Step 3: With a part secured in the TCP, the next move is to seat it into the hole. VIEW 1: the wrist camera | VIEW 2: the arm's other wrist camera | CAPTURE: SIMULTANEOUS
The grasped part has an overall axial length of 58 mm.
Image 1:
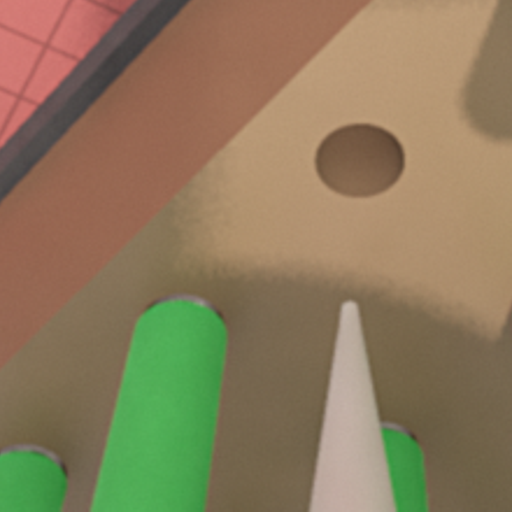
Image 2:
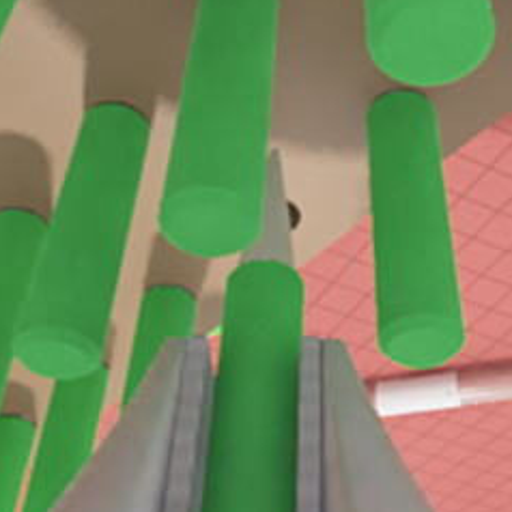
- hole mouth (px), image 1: (360, 161)
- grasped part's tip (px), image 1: (349, 307)
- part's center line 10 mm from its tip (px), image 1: (351, 403)
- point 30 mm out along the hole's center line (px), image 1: (370, 484)
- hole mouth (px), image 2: (272, 216)
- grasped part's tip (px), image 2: (274, 151)
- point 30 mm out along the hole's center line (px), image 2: (261, 396)
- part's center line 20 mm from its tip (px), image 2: (266, 269)
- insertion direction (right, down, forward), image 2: [0.00, -0.70, 0.72]
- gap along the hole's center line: 0.0024 m
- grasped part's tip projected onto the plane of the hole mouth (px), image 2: (275, 139)
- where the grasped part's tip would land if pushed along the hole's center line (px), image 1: (349, 287)

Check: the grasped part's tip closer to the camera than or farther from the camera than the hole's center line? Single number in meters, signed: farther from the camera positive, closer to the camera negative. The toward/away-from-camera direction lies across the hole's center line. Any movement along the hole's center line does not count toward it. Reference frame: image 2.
-0.0151

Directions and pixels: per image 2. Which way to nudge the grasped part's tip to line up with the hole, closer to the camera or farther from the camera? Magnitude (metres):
0.0151 m farther
